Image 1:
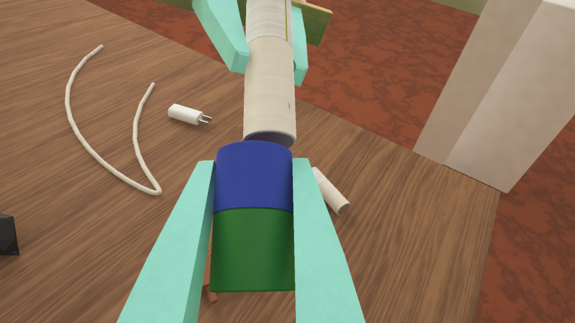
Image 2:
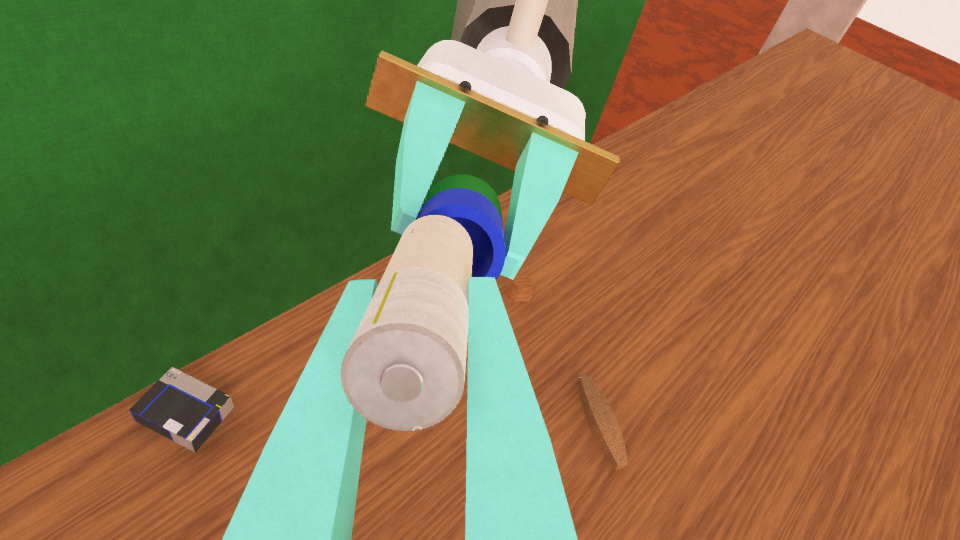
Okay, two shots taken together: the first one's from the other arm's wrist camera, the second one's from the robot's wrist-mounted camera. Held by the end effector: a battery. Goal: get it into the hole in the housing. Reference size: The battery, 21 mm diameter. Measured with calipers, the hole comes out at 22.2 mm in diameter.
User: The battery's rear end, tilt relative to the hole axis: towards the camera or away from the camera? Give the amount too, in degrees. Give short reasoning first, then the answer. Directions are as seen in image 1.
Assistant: Leading end at [269, 142]
50 mm back along its center line: [269, 40]
If it were straight, that would be at [269, 39]
The difference has a component of 0.9 px away from the camera
At about 1.53 px/mm, that's 0.9 / 1.53 = 0.6 mm
Its rear end leans asin(0.6 / 50) = 1° that way, so its leading end points towards the camera
Answer: away, 1 degree
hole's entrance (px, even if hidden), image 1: [254, 155]
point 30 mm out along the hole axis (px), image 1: [255, 88]
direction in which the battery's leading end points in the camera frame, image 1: [0.02, 0.93, -0.35]
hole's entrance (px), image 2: [455, 253]
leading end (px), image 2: [436, 250]
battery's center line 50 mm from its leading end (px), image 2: [416, 327]
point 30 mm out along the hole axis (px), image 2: [449, 291]
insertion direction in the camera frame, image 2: [0.01, -0.33, 0.94]
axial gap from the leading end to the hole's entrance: 5.1 mm
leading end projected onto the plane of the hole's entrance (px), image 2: [437, 245]
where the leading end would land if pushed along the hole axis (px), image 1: [269, 154]
